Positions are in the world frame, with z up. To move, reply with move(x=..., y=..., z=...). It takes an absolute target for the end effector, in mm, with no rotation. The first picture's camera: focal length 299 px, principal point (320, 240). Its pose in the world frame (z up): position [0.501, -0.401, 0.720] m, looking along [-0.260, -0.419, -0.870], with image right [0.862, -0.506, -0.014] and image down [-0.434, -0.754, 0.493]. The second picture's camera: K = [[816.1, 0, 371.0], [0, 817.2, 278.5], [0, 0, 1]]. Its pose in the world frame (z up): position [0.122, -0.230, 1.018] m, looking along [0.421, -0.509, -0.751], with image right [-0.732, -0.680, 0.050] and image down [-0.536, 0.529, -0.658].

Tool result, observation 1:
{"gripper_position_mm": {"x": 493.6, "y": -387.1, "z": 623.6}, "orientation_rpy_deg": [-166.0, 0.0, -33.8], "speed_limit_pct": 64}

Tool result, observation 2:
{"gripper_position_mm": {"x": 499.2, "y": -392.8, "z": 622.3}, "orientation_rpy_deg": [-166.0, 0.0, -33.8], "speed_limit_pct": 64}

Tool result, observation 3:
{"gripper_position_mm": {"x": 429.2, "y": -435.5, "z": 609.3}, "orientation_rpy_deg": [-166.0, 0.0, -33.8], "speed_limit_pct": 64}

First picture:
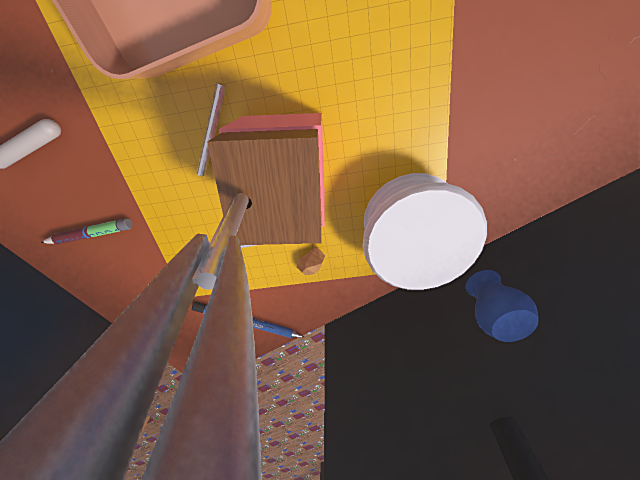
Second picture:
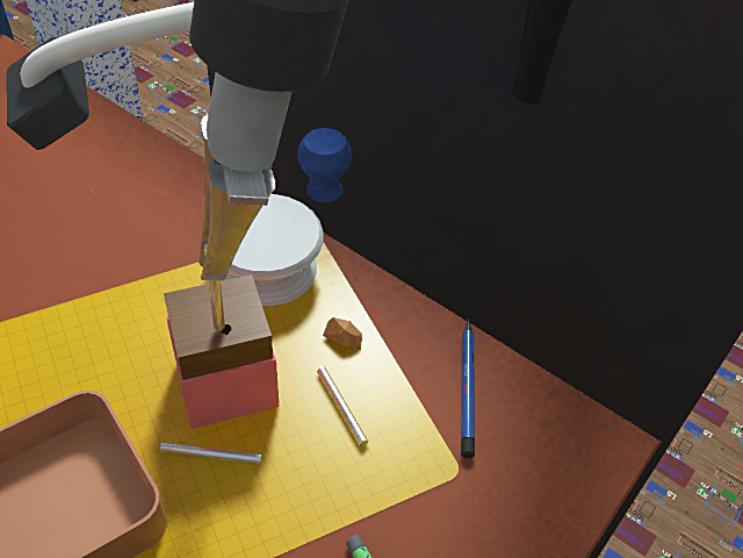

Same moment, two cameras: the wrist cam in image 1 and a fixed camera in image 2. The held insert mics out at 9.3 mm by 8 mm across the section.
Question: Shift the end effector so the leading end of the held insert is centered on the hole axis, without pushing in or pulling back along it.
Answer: move(x=427.4, y=-439.1, z=609.3)
